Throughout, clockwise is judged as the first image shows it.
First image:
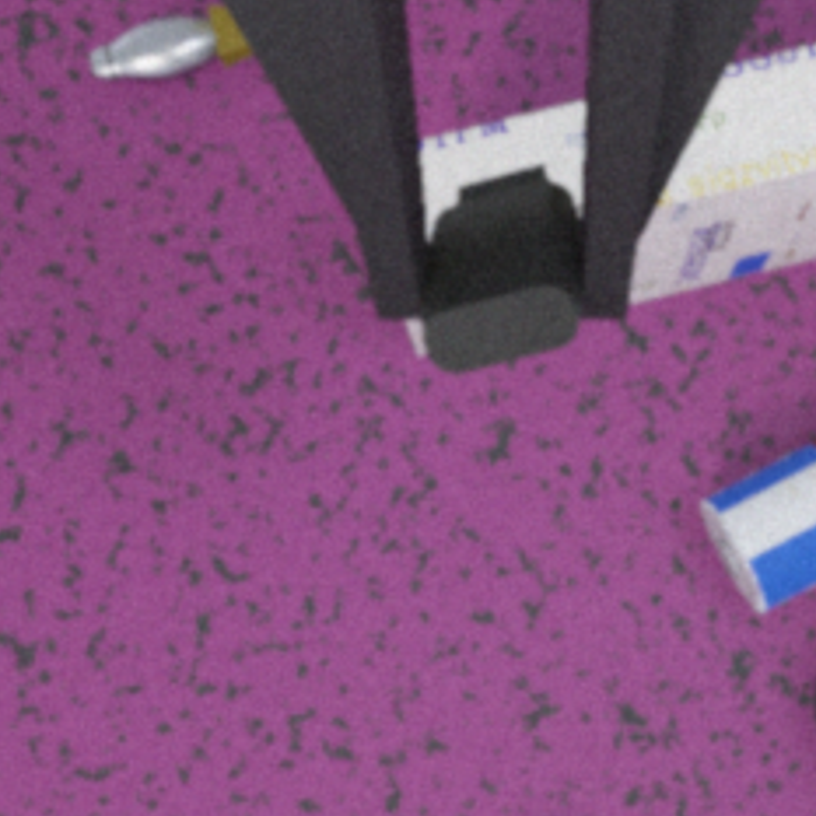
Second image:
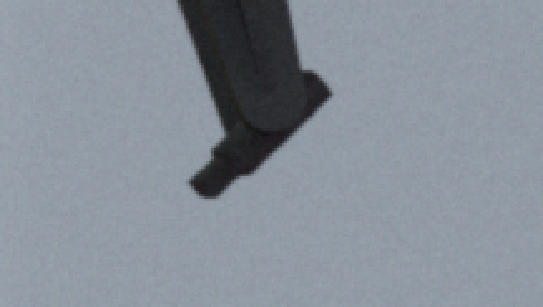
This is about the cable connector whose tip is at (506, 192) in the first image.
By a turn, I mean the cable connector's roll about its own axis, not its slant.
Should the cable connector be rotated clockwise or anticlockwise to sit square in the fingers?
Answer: clockwise
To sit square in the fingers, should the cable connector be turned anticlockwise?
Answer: no
